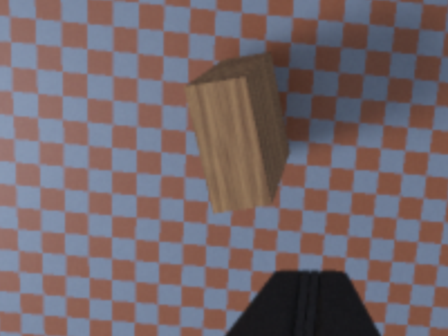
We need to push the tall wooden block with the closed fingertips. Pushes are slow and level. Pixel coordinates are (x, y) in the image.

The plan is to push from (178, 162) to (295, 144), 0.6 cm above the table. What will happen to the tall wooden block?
It slides, and turns counterclockwise by about 50° (seen from above).
